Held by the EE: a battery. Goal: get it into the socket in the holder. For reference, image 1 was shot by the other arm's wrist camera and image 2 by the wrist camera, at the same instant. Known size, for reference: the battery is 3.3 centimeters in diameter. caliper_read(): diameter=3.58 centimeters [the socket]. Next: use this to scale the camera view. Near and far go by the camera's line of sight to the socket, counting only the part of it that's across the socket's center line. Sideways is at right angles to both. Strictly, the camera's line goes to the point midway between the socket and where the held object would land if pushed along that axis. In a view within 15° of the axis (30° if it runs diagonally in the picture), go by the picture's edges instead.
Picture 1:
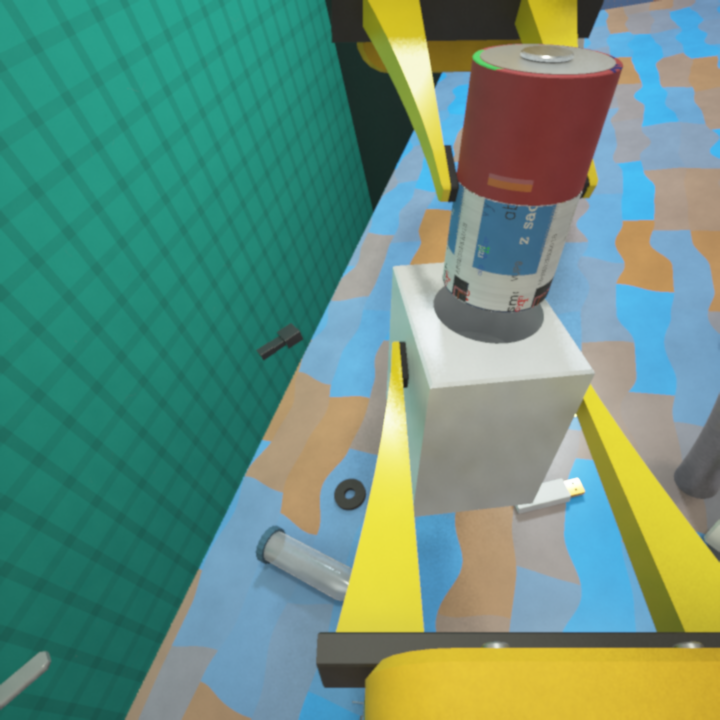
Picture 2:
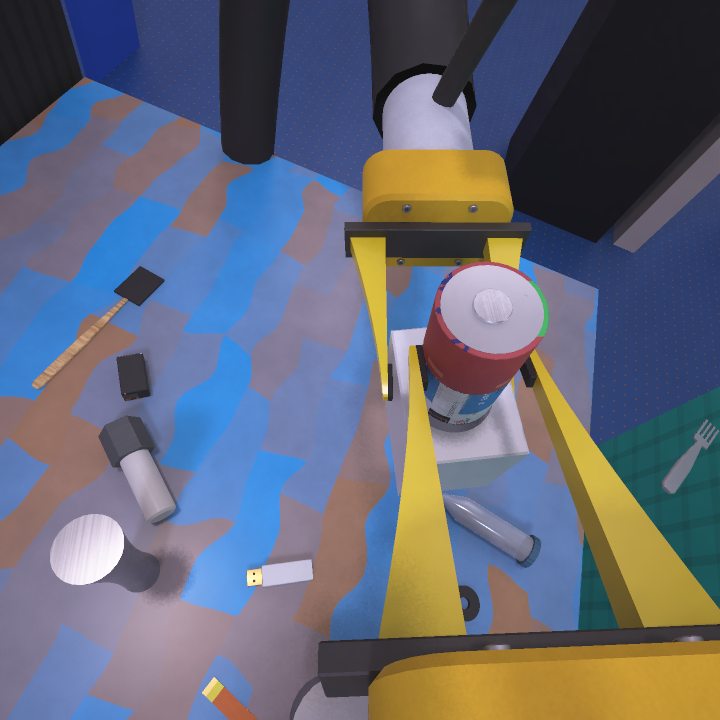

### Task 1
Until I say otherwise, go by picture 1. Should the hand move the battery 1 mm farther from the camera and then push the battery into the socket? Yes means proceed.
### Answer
No. That move goes the wrong way. Move the battery 1 mm closer to the camera. Then slide it straight in.
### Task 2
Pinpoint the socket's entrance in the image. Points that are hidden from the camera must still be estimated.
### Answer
[487, 307]
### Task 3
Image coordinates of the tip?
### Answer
[494, 281]
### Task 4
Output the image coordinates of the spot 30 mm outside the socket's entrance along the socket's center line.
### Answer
[506, 223]
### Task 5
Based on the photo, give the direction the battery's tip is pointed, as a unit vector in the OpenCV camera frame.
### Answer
[0.00, 0.72, 0.69]
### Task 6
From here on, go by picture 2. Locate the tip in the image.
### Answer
[453, 385]
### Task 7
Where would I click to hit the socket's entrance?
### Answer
[451, 391]
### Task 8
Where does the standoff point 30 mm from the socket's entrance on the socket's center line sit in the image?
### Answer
[465, 362]
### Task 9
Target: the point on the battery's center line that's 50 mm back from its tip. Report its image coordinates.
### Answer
[482, 325]
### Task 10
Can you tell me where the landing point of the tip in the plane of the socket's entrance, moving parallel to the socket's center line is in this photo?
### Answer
[449, 394]
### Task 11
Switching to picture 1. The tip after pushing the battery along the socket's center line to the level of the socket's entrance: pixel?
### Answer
[489, 305]
